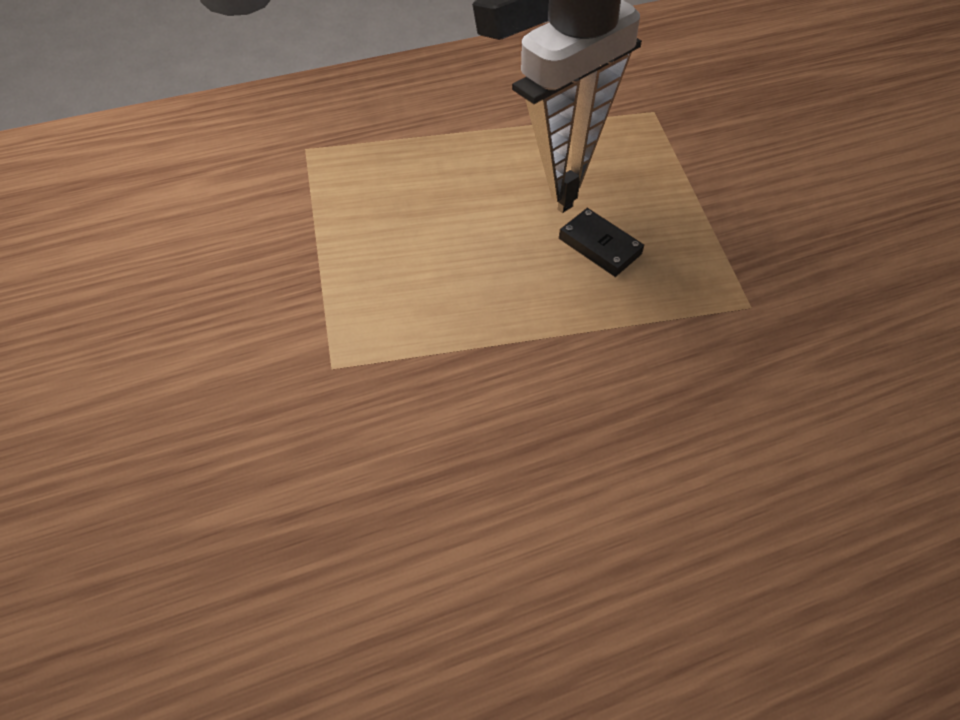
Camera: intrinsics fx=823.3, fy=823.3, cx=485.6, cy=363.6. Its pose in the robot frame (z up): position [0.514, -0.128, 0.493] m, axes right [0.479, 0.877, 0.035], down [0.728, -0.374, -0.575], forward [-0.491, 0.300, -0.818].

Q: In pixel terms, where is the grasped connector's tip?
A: (565, 208)

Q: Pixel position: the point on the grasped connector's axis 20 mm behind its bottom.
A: (567, 189)

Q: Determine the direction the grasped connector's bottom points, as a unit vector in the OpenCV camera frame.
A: [0.00, 0.61, 0.80]

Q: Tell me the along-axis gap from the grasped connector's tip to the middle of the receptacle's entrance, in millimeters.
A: 7.3 mm

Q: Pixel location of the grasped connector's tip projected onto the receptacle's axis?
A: (606, 233)

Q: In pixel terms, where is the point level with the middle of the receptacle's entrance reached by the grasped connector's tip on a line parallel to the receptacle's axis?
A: (564, 214)

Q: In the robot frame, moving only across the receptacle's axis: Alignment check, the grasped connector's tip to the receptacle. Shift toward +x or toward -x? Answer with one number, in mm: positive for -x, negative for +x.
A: -39.0

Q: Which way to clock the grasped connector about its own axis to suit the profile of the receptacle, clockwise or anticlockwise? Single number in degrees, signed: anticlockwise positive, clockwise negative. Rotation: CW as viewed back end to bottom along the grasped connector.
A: 6

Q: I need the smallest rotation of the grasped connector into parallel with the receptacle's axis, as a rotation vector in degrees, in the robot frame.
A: [-1, 3, 0]

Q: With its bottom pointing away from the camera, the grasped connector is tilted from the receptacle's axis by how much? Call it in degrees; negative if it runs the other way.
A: -2

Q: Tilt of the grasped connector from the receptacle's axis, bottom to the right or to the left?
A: right

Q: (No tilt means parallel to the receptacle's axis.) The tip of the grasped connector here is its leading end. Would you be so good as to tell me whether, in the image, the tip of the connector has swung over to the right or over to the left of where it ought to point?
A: It has swung 2° over to the right.

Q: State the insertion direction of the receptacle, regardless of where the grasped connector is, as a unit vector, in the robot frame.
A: [0.00, 0.00, -1.00]

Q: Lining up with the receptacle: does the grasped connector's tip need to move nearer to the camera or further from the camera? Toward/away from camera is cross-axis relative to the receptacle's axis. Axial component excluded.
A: nearer
